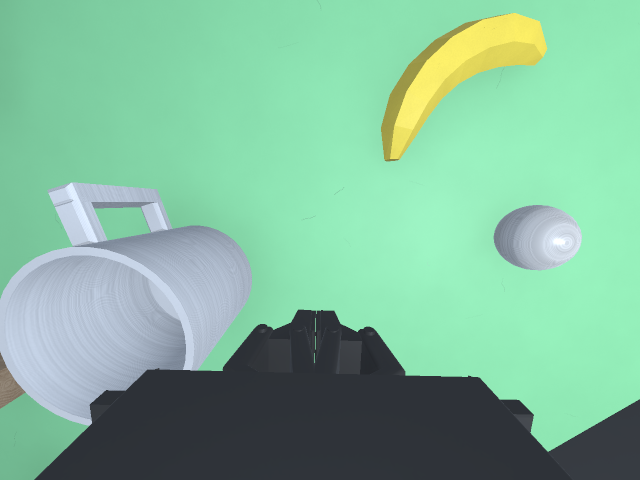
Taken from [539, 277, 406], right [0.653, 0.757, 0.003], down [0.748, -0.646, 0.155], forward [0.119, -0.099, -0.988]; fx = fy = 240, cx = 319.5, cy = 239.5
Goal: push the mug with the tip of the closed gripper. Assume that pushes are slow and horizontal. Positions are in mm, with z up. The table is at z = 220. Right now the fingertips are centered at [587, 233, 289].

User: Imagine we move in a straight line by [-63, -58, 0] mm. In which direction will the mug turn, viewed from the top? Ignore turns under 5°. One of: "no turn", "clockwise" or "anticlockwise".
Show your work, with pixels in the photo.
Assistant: The push goes from [315, 328] to [148, 310].
In the photo, it goes mostly left.
The center of mass is at [167, 287]. Projected to the push's height, it's at [128, 308].
The push's line passes through the center of mass.
Pushing left, through the center of mass, slides it with almost no turn.
Answer: no turn

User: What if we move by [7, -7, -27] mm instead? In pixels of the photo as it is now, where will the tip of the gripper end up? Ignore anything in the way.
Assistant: [314, 320]

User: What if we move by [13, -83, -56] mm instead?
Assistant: [247, 367]

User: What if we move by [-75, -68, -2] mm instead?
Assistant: [122, 303]

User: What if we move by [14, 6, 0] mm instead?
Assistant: [342, 340]

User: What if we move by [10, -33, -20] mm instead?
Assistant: [287, 354]

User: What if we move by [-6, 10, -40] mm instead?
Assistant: [322, 282]

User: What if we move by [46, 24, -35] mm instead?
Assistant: [386, 327]

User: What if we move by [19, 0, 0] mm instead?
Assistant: [339, 353]
